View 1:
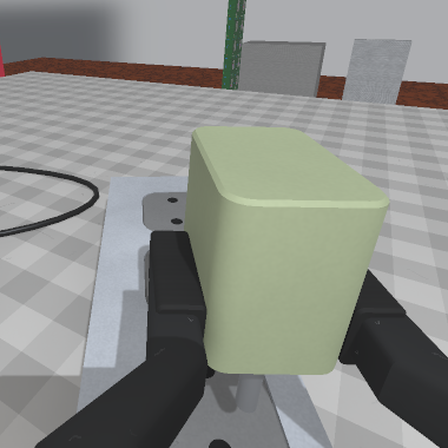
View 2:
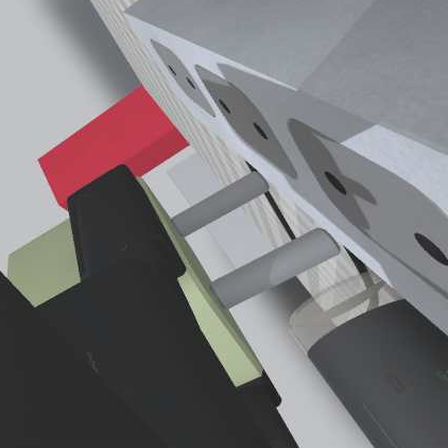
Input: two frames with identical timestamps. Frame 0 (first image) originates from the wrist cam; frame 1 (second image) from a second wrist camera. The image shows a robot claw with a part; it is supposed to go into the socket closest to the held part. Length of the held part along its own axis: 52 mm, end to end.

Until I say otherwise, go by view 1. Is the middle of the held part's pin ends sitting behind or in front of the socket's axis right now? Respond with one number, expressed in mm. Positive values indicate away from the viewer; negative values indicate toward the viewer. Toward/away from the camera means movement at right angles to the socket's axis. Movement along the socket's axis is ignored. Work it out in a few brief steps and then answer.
View 1: tip at [234, 363], socket at [212, 406]
View 2: tip at [293, 205], socket at [376, 211]
Let g be the gap along the axis, d the offset away from view 1's camera, and s the offset to the right in view 1
s ≈ 3.7 mm
In view 1 it looks 9.5 mm out along the axis: 0.57 g + 0.82 d - 0.03 s = 9.5
In view 2 it looks 8.4 mm out along the axis: 0.97 g + 0.1 d - 0.23 s = 8.4
Solving: g = 9.0 mm, d = 5.5 mm
Answer: 5.5

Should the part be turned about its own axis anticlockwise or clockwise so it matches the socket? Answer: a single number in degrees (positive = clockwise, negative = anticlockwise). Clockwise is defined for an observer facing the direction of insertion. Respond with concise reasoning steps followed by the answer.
Across its tip, its midline runs from [225, 363] to [243, 363]
Matched to the socket, that would run from [225, 363] to [243, 363]
So it's rolled about 0°
Answer: 0

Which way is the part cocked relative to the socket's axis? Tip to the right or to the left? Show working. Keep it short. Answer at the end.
Tip at [234, 363]
50 mm back along its center line: [269, 165]
If it were straight, that would be at [259, 165]
The difference has a component of 9.7 px to the right
At about 5.97 px/mm, that's 9.7 / 5.97 = 1.6 mm
Its tail end leans asin(1.6 / 50) = 2° that way, so its tip points to the left
Answer: left

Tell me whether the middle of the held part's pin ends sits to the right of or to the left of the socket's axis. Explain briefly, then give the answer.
Tip at [234, 363], socket at [212, 406]
Gap along the axis ≈ 8.9 mm
Pushed straight in, it lands at [230, 389]
Its miss has a component of 16.9 px to the right
Scale that way ≈ 4.51 px/mm
Offset = 16.9 / 4.51 = 3.7 mm
Answer: right
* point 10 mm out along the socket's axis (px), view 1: [215, 376]
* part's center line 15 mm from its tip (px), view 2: [211, 249]
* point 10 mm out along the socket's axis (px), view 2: [315, 244]
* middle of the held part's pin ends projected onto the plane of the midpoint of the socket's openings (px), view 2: [345, 175]
